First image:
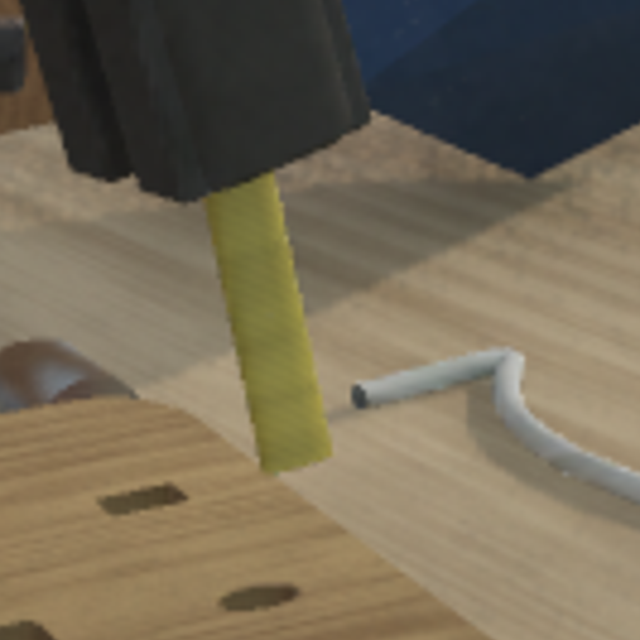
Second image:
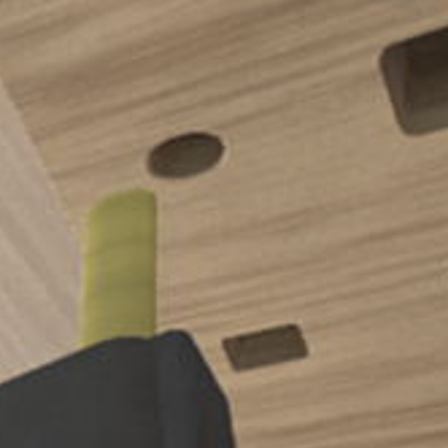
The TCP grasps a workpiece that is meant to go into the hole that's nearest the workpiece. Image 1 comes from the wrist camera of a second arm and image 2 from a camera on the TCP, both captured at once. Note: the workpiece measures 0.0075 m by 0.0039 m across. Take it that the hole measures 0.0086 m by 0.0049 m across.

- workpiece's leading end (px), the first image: [298, 464]
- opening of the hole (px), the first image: [255, 595]
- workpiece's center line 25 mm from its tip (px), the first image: [244, 212]
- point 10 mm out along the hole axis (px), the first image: [255, 504]
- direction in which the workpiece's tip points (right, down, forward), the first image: [0.24, 0.96, 0.14]
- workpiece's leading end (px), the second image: [120, 206]
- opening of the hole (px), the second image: [185, 157]
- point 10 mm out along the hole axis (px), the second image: [168, 203]
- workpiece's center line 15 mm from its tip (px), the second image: [117, 321]
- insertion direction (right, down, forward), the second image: [0.27, -0.63, 0.73]
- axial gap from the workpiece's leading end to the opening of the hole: 15.2 mm
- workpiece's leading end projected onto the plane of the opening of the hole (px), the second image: [150, 135]
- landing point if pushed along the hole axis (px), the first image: [297, 605]
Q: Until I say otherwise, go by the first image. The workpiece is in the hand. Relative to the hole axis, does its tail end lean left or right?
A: left
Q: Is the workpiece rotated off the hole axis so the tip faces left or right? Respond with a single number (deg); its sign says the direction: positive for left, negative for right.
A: -12
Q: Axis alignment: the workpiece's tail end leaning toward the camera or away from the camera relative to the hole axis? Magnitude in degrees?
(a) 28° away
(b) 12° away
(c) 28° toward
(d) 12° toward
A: b
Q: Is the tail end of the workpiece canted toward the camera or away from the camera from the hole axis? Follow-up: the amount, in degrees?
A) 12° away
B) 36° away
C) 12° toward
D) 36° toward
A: A
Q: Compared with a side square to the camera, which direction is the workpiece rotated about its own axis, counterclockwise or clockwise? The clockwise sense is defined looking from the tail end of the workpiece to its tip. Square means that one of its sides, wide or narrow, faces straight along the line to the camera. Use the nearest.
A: counterclockwise
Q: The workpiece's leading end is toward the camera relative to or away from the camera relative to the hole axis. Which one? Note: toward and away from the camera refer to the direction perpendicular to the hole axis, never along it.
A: toward
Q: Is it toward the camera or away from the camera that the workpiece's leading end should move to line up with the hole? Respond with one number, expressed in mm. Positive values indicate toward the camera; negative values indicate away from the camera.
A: -1.9
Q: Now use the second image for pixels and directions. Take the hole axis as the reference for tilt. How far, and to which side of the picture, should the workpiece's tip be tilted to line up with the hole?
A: 14° to the right
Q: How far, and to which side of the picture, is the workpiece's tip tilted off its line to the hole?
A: 14° to the left
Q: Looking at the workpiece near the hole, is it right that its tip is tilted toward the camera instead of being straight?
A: Yes
